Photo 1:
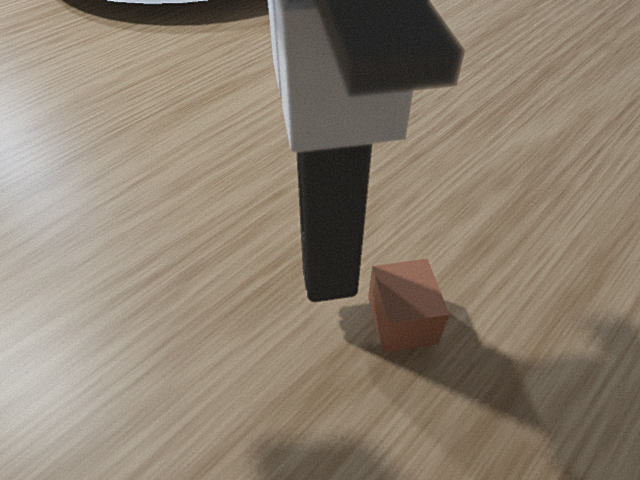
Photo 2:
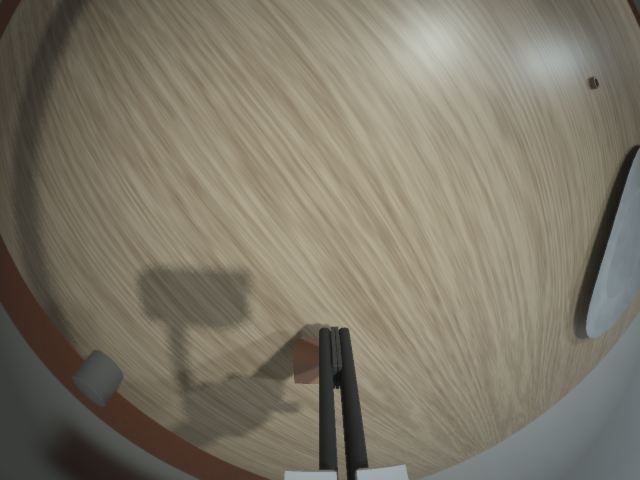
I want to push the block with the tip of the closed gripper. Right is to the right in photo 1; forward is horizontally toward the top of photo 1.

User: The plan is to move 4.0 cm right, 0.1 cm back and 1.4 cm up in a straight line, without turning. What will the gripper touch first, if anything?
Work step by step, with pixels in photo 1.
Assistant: Path of the gripper's tip: [330, 283] to [441, 261]
Height above the table: 1.7 cm to 3.1 cm
After 0.9 cm, a finger hits the block at [375, 275].
Answer: The block
